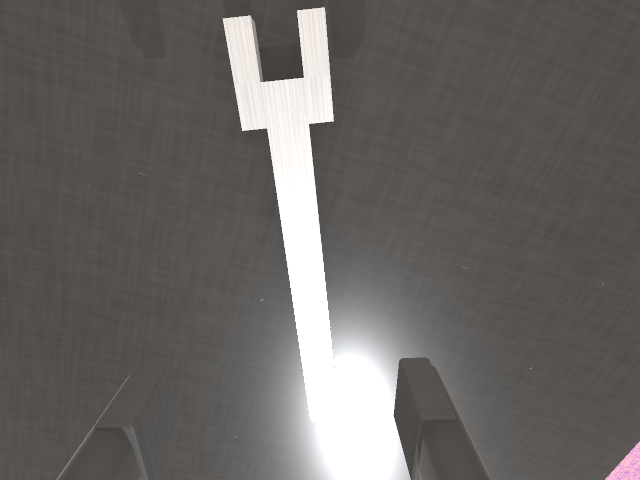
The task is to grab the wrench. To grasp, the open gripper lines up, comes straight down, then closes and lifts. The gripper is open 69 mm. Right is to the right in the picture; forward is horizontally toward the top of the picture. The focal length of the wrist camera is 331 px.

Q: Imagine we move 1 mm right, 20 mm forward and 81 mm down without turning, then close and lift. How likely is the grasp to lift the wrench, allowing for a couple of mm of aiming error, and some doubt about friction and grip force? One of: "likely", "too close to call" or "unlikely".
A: likely
